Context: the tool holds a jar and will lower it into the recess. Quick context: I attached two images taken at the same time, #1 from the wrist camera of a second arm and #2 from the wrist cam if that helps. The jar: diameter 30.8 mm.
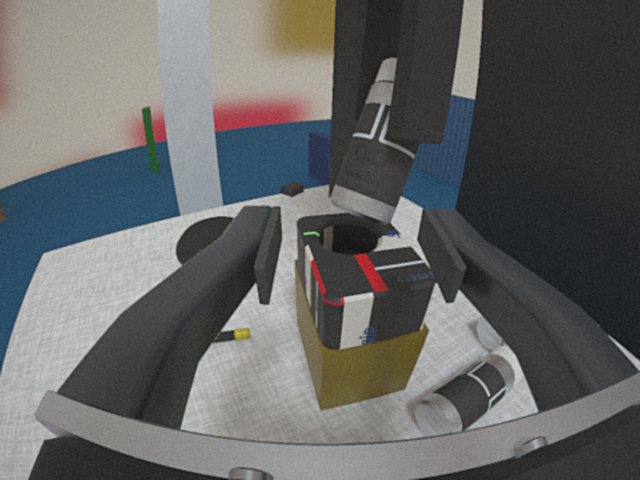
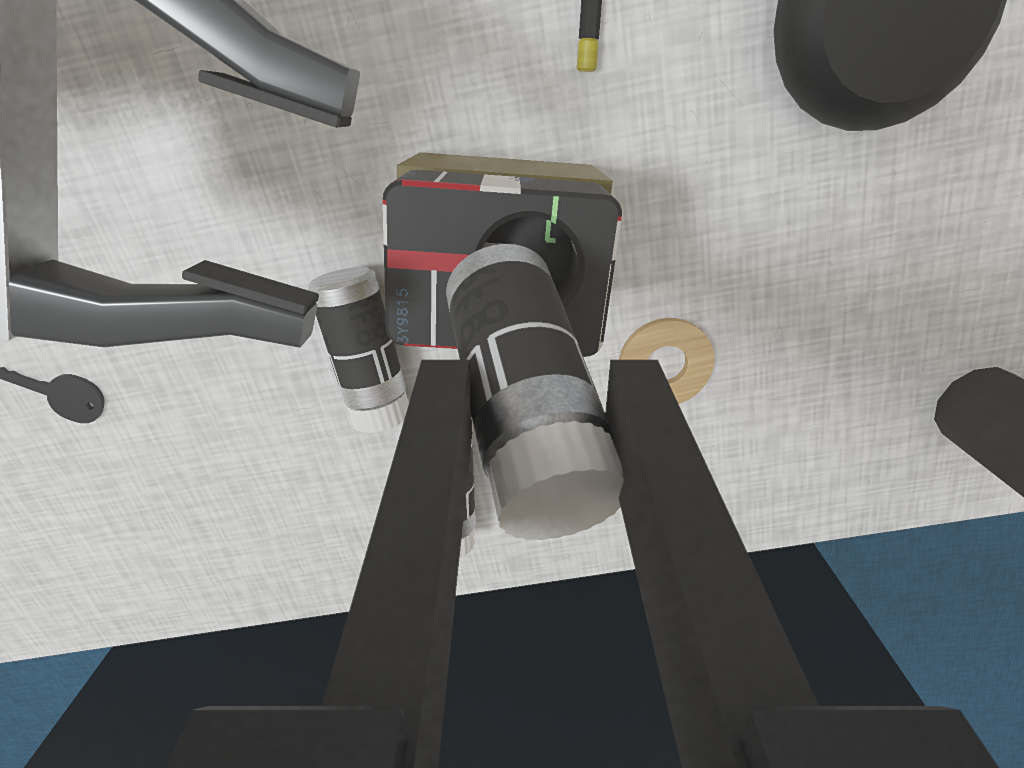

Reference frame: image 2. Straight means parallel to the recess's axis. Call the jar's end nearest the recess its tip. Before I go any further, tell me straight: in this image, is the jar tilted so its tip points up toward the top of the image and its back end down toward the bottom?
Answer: Yes
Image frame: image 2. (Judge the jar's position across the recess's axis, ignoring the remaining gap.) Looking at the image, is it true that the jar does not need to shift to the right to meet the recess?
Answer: No
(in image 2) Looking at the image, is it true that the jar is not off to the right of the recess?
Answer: Yes
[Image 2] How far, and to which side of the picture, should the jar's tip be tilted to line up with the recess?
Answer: 12° to the right
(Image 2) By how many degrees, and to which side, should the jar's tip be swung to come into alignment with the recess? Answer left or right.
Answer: 12 degrees, right
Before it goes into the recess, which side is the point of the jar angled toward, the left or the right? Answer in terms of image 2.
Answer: It's angled toward the left.
